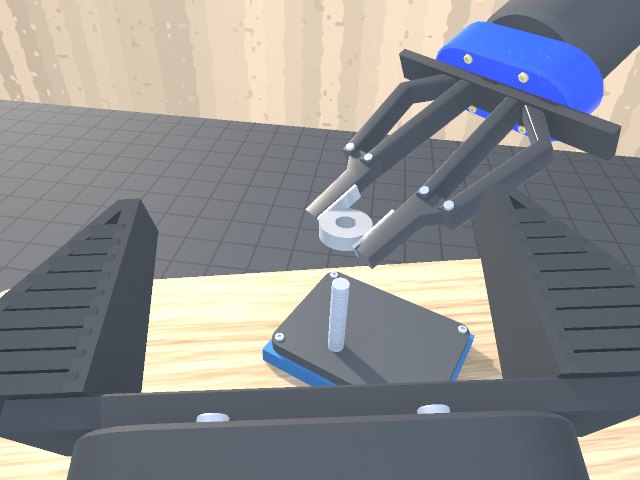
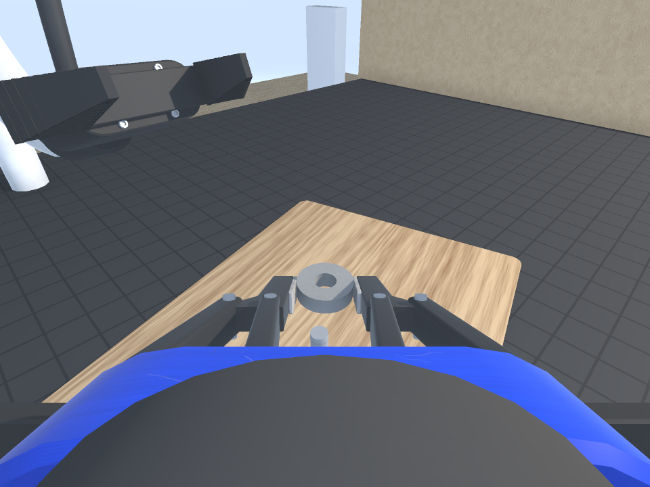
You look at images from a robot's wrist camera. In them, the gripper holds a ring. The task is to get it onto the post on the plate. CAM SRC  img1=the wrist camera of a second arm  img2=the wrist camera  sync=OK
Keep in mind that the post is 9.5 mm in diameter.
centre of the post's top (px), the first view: (340, 283)
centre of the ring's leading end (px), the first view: (344, 235)
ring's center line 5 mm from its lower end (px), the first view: (345, 227)
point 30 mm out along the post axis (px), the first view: (344, 239)
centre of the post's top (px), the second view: (319, 332)
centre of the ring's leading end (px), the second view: (324, 293)
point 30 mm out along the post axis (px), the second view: (318, 288)
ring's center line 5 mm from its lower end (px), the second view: (325, 285)
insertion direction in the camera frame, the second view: [0.00, 0.82, 0.57]
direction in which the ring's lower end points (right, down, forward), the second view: [-0.03, 0.82, 0.58]
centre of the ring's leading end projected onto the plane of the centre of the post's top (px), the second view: (324, 336)
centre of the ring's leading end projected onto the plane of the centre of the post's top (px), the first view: (341, 278)
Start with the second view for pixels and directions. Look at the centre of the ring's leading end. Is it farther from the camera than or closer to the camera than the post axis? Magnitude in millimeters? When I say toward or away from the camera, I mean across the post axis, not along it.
2.7 mm closer
